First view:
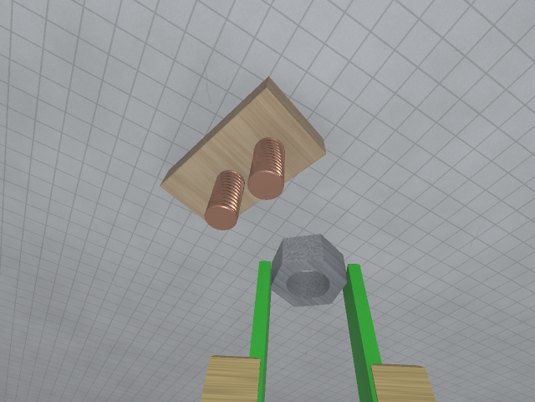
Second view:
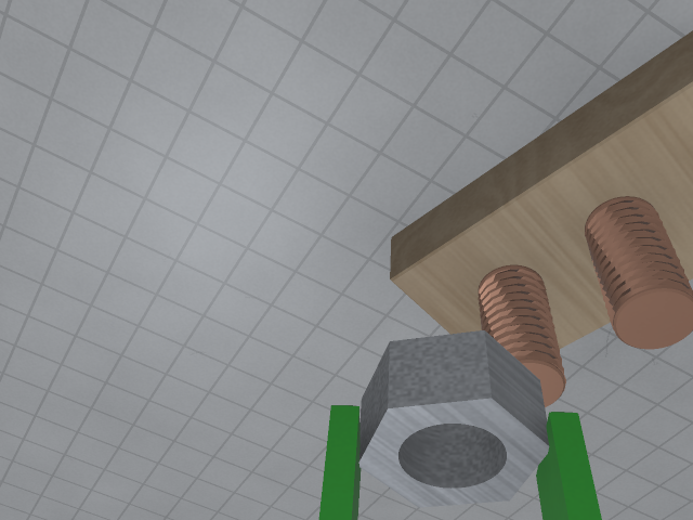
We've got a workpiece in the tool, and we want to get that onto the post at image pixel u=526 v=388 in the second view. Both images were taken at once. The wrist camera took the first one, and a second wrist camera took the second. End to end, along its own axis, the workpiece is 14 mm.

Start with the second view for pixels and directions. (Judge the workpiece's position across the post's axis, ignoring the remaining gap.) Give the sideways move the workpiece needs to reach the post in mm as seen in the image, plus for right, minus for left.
+13.9 mm

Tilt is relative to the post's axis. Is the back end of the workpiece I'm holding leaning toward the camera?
No.

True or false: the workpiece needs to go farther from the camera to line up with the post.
True
